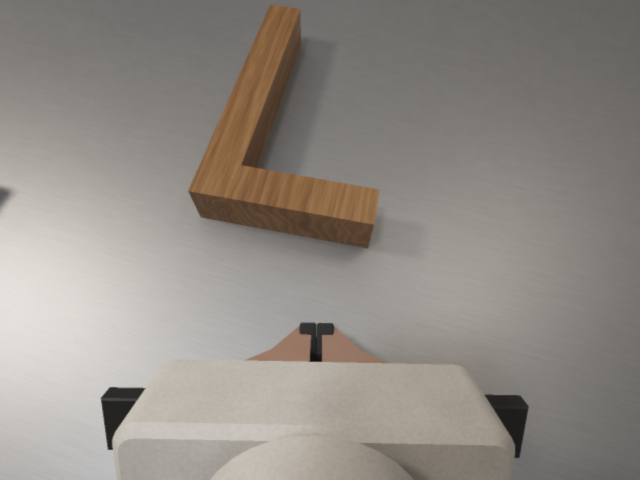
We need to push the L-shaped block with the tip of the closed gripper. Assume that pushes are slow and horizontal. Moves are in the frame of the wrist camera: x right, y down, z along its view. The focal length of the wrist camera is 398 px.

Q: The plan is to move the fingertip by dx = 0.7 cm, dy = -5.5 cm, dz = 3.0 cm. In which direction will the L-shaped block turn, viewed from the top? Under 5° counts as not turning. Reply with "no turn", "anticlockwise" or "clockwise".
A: anticlockwise
